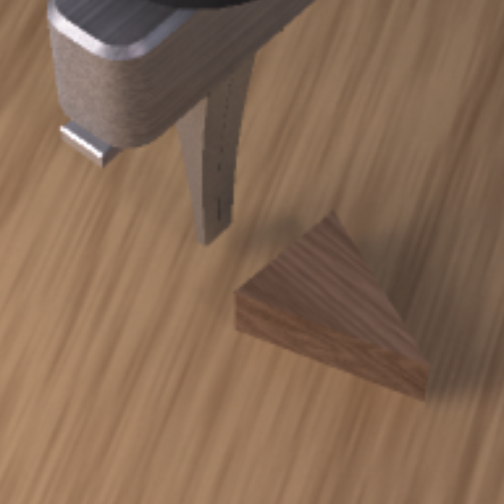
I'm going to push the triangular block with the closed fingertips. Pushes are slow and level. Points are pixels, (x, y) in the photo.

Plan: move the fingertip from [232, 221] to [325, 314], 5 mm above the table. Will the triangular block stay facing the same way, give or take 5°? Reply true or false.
true
